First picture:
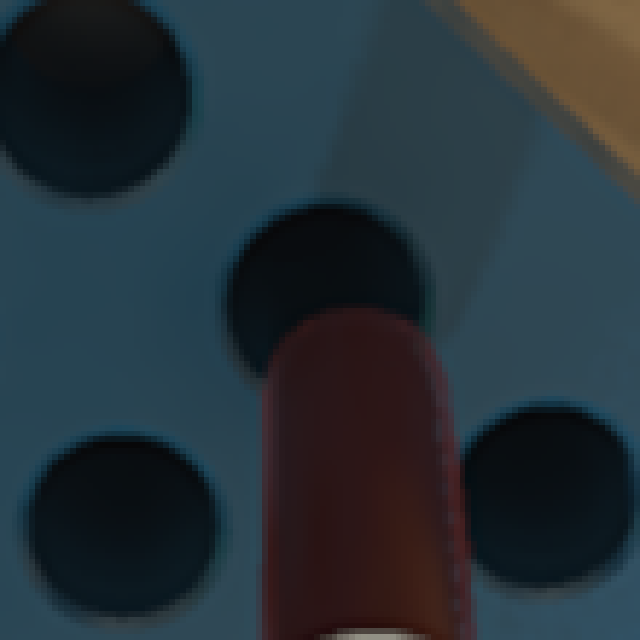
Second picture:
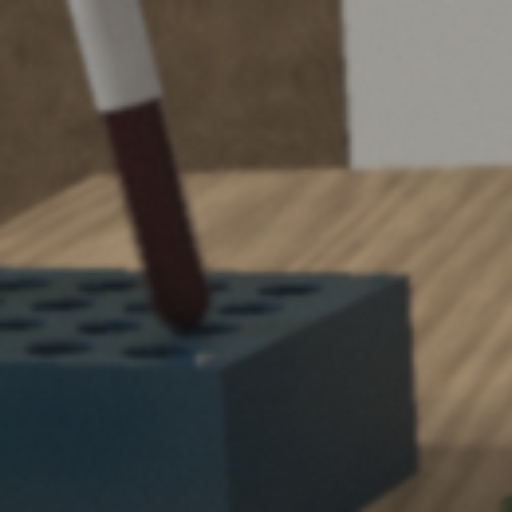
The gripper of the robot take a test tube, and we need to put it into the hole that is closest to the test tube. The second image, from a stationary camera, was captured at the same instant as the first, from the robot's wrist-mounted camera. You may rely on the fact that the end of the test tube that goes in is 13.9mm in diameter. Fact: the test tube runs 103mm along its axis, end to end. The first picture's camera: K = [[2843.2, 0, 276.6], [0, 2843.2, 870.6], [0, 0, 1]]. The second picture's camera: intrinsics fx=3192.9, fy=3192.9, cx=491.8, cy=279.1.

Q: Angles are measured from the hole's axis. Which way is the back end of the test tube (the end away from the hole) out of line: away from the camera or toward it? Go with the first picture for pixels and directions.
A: Away from the camera
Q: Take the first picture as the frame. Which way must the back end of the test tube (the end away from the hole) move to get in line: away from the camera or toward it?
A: Toward it
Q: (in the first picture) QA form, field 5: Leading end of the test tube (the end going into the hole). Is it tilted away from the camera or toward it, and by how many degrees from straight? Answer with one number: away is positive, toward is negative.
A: -9°
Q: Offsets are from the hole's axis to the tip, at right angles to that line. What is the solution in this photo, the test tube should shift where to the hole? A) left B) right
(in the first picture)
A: A
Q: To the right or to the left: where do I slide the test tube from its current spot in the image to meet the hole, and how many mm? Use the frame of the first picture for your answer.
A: To the left, 0.8 mm
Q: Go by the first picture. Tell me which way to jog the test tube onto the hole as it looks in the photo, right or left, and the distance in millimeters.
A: Left, 0.8 millimeters
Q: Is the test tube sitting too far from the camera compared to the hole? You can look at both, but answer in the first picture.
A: Yes
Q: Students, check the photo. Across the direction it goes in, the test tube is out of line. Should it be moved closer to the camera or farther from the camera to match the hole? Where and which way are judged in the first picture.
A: Closer
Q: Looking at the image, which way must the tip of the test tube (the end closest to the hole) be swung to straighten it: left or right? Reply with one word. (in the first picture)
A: left
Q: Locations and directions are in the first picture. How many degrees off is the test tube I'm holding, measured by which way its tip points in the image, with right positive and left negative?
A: 6°
